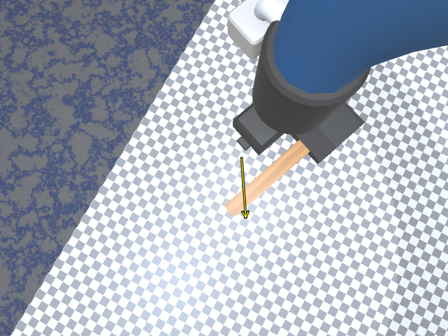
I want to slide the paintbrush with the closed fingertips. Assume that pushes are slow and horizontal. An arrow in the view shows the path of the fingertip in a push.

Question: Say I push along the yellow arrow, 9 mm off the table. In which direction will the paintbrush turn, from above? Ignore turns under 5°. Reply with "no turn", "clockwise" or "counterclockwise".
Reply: counterclockwise
